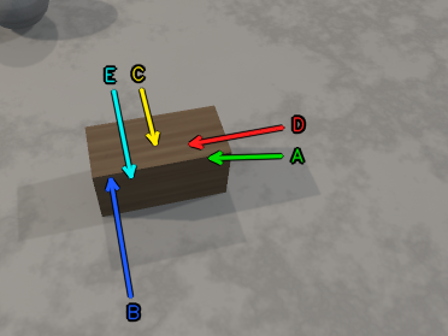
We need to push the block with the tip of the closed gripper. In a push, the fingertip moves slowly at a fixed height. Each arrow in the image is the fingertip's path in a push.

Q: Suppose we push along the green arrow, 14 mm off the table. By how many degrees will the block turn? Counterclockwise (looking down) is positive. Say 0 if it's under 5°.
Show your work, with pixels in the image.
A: The push goes from [281, 156] to [210, 158].
In the image, it goes mostly left.
The center of mass is at [158, 161].
The push's line passes through the center of mass.
Pushing left, through the center of mass, slides it with almost no turn.
Answer: 0
